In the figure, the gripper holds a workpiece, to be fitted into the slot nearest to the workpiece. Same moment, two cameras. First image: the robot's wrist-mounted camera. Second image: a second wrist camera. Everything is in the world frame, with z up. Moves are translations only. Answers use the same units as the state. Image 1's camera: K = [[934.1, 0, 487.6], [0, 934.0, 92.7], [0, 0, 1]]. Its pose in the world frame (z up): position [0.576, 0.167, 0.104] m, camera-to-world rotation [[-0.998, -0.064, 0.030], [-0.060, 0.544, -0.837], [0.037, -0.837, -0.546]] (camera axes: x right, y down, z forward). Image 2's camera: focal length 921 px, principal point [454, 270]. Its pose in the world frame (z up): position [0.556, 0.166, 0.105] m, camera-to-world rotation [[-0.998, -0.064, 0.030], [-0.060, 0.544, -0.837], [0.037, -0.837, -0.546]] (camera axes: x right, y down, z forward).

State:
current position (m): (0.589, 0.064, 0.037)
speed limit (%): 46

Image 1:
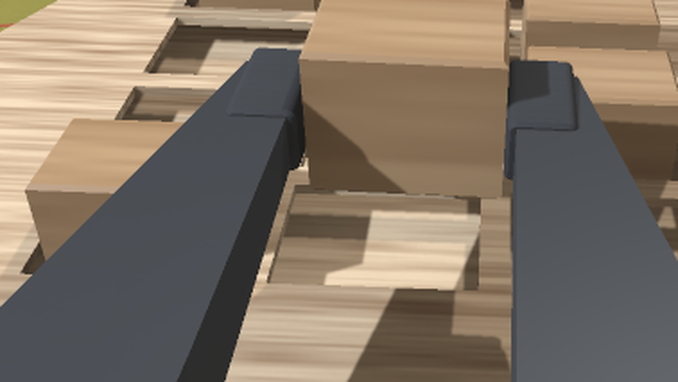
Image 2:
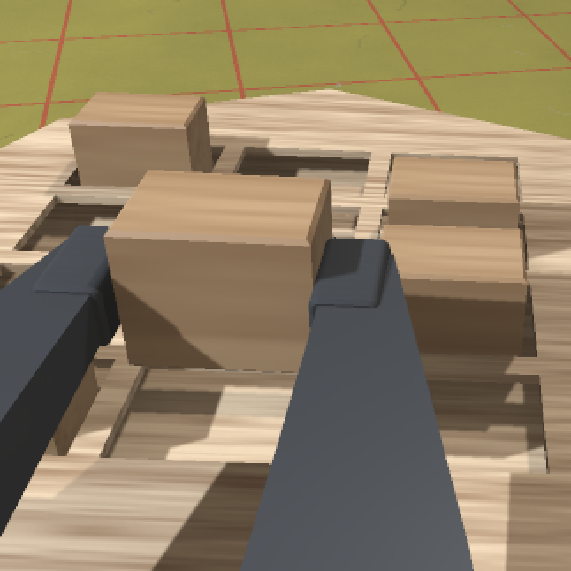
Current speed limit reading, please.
46%

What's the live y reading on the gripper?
0.064 m
